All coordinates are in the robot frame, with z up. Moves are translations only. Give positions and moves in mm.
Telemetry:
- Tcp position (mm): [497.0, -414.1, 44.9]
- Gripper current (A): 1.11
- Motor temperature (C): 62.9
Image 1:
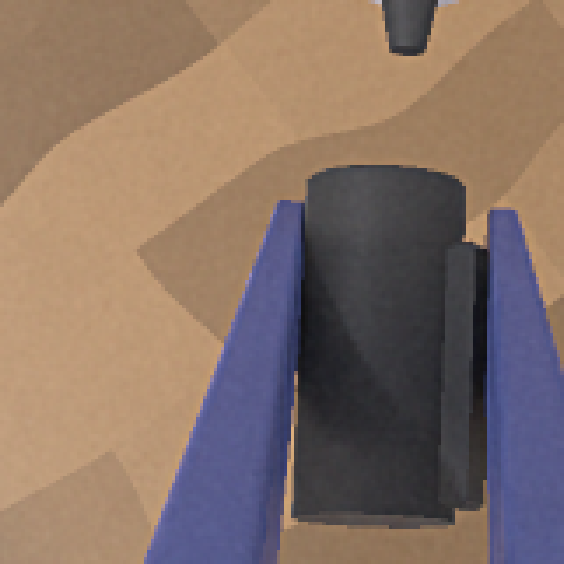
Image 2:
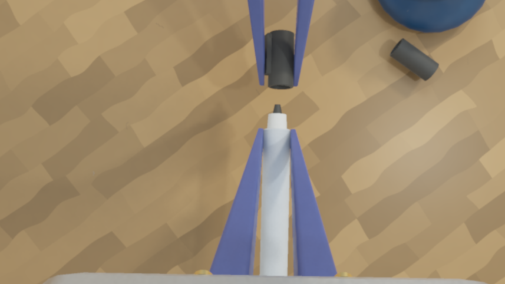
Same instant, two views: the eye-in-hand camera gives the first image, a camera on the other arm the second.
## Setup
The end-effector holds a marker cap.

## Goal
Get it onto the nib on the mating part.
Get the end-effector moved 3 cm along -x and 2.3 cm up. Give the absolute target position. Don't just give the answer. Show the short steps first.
Now at [497.0, -414.1, 44.9]
Move by [-30.0, 0.0, 23.0]
x: 497.0 - 30.0 = 467.0
y: -414.1 + 0.0 = -414.1
z: 44.9 + 23.0 = 67.9
Answer: [467.0, -414.1, 67.9]
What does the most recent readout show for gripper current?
1.11 A
